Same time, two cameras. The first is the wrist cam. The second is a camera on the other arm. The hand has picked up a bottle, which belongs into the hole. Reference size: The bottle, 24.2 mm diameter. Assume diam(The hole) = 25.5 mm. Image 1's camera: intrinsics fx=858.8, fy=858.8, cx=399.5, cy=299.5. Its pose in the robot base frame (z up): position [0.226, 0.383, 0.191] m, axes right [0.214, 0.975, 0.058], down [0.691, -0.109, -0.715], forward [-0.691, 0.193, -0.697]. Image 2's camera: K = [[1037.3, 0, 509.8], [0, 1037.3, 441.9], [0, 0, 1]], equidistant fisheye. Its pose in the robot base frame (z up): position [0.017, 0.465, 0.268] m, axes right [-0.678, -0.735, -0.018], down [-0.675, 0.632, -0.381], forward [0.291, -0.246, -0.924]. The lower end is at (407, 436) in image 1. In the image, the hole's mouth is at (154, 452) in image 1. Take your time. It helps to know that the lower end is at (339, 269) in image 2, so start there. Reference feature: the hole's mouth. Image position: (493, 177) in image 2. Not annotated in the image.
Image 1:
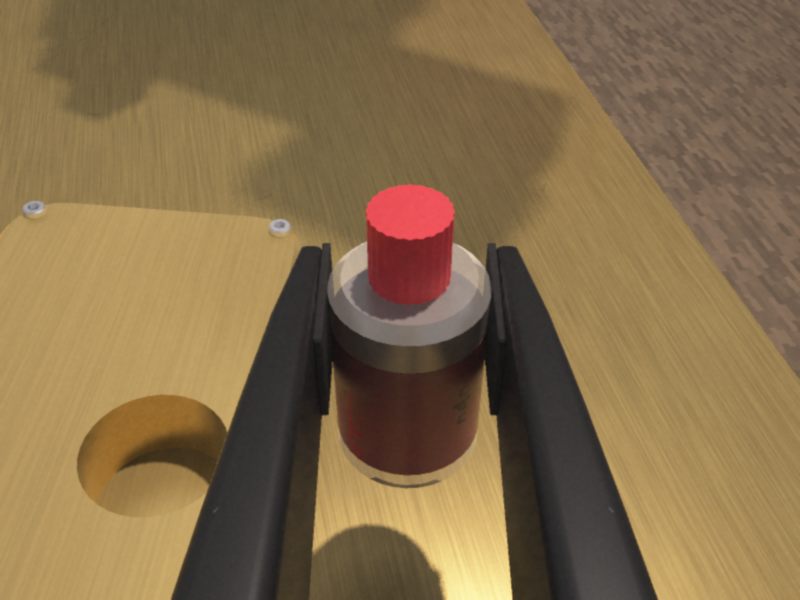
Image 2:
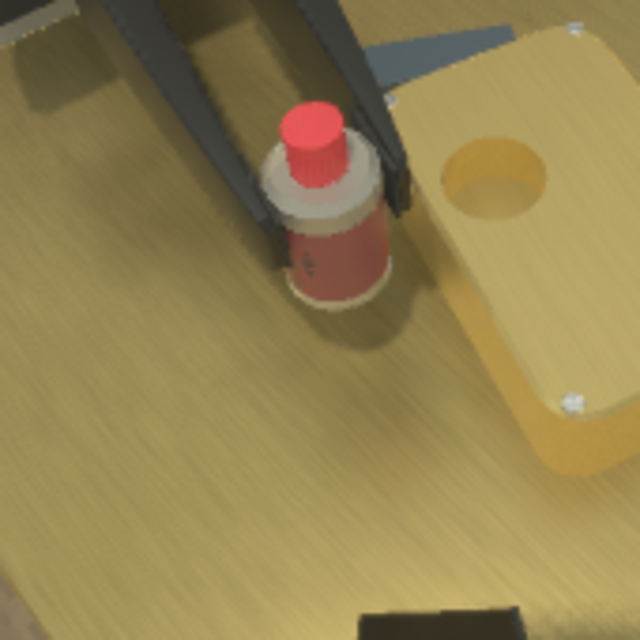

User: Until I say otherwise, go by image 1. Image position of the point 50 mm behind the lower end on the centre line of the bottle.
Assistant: (410, 214)

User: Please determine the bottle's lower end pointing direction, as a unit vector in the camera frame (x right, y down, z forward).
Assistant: [0.00, 0.72, 0.69]

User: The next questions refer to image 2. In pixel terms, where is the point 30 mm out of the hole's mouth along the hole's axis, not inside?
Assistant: (489, 95)

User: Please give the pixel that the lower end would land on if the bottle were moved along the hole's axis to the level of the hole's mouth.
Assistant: (339, 271)

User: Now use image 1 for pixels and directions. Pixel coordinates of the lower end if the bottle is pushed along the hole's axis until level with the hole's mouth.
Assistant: (407, 439)

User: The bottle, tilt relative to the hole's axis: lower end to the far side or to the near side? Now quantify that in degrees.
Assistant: near side, 1 degree

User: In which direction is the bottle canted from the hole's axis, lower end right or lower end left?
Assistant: right

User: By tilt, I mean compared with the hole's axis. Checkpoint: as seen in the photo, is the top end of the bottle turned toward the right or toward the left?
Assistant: left

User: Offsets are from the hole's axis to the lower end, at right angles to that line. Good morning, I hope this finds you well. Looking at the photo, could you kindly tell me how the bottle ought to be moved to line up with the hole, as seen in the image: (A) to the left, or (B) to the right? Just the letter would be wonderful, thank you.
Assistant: A

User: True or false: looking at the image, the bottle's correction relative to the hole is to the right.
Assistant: False
